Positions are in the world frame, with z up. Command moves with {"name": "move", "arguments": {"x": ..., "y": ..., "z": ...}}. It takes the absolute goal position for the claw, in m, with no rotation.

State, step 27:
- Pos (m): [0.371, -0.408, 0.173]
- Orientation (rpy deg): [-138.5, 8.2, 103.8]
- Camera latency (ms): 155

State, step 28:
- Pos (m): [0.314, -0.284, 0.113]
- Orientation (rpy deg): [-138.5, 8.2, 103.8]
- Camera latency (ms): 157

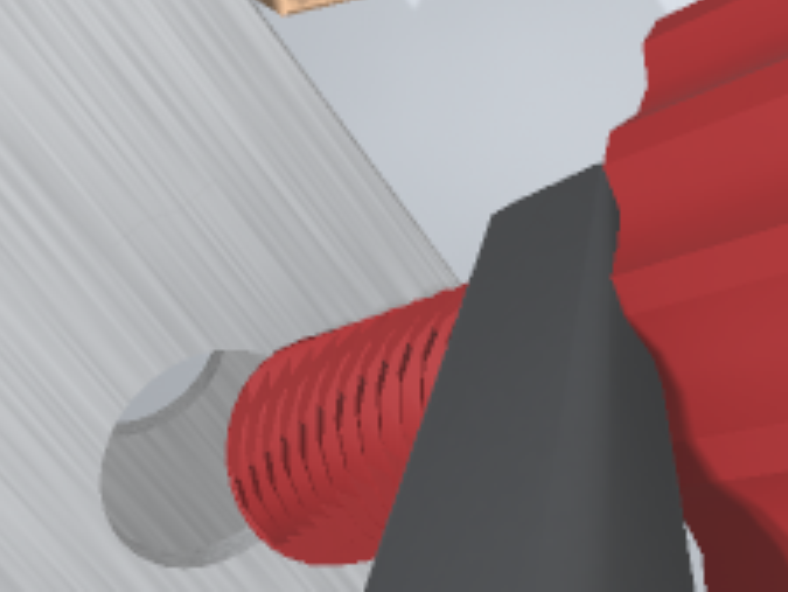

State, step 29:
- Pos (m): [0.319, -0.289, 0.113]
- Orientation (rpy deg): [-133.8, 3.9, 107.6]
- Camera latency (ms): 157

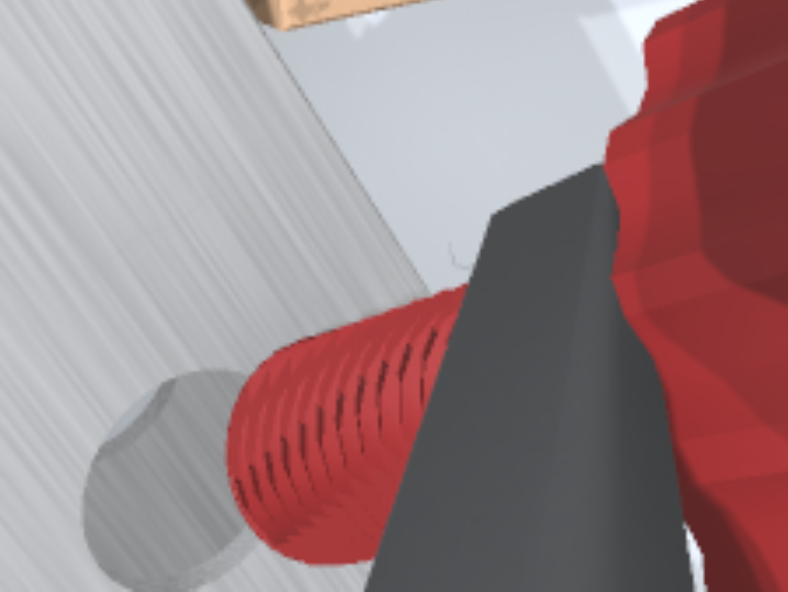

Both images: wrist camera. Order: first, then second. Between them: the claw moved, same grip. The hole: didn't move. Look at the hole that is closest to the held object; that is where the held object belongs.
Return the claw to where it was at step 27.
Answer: {"name": "move", "arguments": {"x": 0.371, "y": -0.408, "z": 0.173}}
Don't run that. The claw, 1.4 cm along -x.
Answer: {"name": "move", "arguments": {"x": 0.305, "y": -0.289, "z": 0.113}}
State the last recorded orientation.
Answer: [-133.8, 3.9, 107.6]
